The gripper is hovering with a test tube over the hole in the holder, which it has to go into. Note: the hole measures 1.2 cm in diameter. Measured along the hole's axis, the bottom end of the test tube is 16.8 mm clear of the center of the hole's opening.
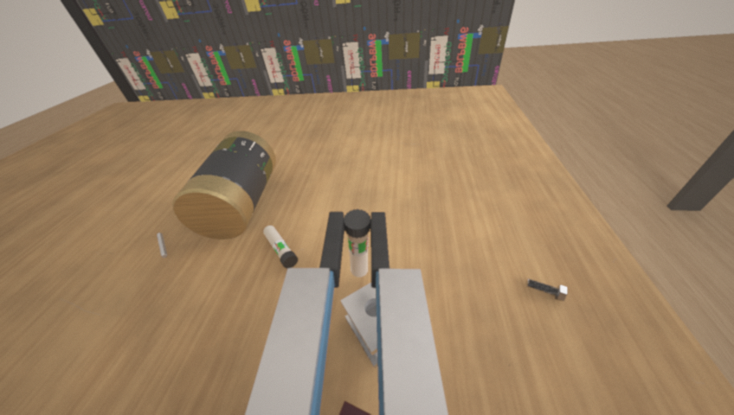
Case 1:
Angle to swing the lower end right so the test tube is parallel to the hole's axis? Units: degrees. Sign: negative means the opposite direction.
4
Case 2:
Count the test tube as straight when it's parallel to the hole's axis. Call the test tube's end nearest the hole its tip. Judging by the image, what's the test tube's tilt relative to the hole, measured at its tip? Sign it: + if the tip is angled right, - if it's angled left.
-4°
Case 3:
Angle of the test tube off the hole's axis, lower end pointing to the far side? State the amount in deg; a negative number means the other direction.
5
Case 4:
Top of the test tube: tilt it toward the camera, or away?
Away
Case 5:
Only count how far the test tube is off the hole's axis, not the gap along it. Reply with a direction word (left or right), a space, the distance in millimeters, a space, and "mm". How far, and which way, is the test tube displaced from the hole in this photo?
left 5.6 mm
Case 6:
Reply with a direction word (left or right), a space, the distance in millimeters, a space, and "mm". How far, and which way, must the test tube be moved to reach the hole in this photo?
right 5.6 mm
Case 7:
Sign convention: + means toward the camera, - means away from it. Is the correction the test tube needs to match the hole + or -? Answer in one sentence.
The correction is +.
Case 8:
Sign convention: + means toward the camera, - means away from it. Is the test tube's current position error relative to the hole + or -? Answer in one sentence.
The error is -.
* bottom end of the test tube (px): (359, 270)
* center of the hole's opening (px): (374, 307)
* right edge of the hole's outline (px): (384, 305)
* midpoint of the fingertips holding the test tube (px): (357, 221)
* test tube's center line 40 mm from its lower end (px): (357, 227)
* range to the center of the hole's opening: 17.3 cm
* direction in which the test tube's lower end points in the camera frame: [0.00, 0.69, 0.73]
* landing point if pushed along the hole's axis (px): (361, 285)
